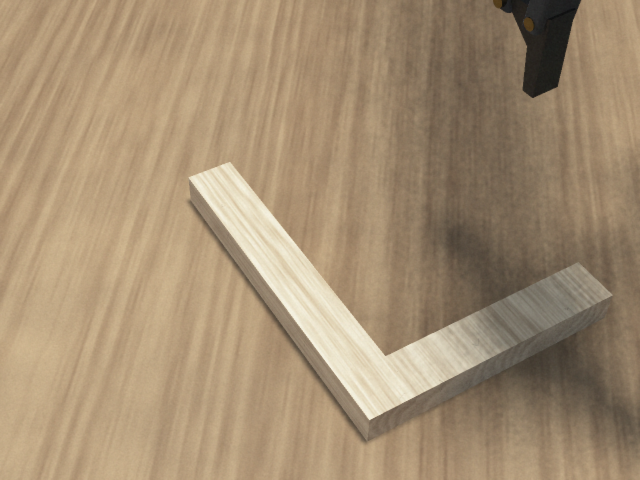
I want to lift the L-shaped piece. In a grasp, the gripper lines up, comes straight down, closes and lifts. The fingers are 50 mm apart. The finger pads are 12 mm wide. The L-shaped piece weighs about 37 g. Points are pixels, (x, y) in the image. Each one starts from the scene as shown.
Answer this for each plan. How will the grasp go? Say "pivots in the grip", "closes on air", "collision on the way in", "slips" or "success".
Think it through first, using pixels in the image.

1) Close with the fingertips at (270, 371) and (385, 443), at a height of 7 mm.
Way in: clear.
The fingers overlap it by 7 mm from their tips.
They meet a corner or a slope.
That's too steep for friction to hold.
Answer: slips

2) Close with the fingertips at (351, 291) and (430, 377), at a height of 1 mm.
Way in: a finger hits the L-shaped piece at (422, 364).
Answer: collision on the way in

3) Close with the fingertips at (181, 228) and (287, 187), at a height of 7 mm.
Way in: clear.
The fingers overlap it by 7 mm from their tips.
Width at the pads: 18 mm
Once gripped, the pads press on it head-on.
Weight: about 37 g
Center of mass: (372, 306), 77 mm horizontally from the middle of where it's gripped
The pads can hold that.
Answer: success

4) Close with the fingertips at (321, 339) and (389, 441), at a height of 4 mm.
Way in: a finger hits the L-shaped piece at (335, 318).
Answer: collision on the way in
